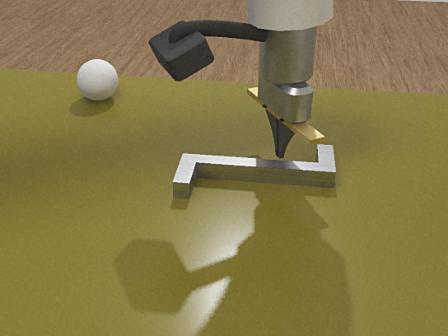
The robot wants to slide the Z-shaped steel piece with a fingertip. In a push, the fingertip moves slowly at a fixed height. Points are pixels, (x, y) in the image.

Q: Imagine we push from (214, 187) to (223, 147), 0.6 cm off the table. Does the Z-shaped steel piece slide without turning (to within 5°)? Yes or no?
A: No
